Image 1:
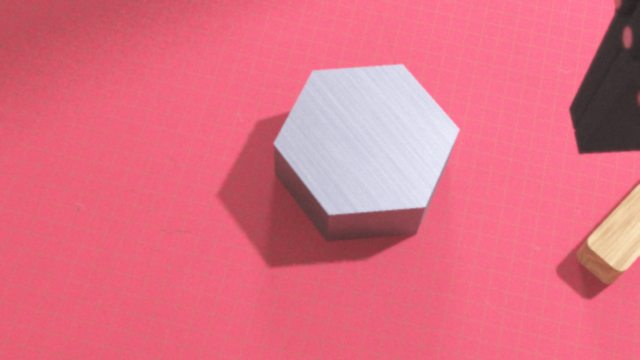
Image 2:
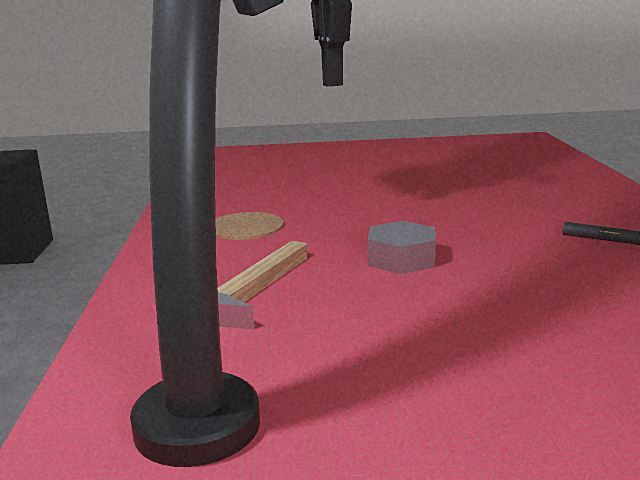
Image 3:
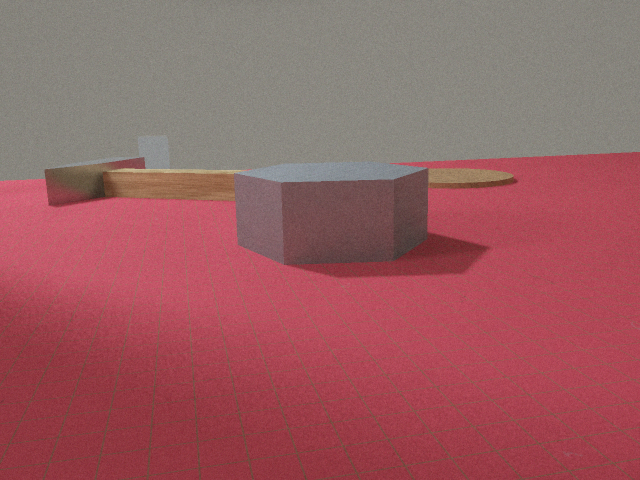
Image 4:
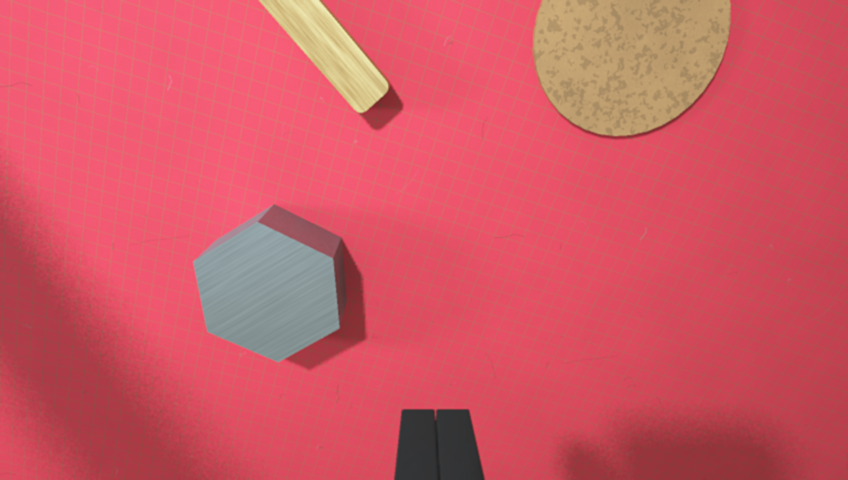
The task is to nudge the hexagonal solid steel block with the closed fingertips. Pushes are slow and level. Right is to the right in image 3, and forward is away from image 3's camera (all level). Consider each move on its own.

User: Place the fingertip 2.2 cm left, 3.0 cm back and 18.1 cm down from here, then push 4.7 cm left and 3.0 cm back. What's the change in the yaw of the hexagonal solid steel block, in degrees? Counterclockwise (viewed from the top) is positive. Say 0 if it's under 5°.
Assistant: 44

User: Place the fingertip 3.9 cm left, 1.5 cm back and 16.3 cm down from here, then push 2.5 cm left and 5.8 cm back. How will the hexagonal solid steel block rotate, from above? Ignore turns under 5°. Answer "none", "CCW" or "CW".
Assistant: CCW

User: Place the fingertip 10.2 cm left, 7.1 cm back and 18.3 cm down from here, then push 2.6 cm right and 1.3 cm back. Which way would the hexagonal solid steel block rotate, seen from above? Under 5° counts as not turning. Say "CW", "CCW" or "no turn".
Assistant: CCW
